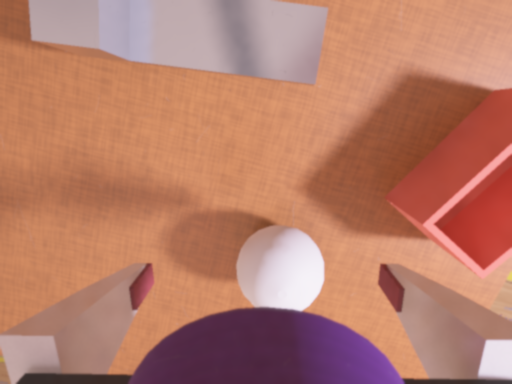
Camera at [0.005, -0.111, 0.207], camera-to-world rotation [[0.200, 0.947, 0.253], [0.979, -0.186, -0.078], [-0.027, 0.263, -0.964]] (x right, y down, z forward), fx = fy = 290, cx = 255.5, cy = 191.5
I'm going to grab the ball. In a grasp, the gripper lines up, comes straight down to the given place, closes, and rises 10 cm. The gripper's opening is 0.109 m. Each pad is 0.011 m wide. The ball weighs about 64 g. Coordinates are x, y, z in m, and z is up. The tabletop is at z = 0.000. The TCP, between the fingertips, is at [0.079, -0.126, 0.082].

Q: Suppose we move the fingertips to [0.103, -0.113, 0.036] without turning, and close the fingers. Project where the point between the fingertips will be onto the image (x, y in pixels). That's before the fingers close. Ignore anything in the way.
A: [290, 265]

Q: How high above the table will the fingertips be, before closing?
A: 0.036 m

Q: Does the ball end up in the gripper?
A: Yes
